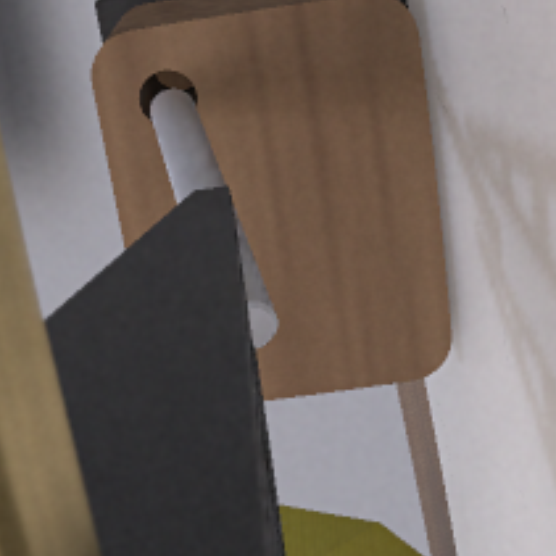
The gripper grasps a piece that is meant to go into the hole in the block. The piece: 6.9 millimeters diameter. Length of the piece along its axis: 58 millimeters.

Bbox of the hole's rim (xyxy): [139, 70, 197, 127]
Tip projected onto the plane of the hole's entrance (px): (173, 102)
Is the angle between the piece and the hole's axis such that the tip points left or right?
Left
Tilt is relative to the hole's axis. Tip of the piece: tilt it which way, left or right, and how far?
12.5° to the right
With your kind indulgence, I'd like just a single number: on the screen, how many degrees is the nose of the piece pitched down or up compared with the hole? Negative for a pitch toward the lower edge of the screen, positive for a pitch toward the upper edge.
+10.8°
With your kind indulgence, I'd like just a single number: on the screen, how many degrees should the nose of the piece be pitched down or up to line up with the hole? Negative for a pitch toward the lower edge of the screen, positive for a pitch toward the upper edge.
-10.8°
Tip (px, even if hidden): (171, 108)
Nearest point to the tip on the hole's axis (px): (166, 104)
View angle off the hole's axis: 14.2°
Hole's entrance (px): (168, 98)
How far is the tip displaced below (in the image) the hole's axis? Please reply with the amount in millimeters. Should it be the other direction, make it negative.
0
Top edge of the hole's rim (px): (168, 70)
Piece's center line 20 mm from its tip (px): (193, 169)
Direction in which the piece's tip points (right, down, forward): [-0.13, -0.49, 0.87]
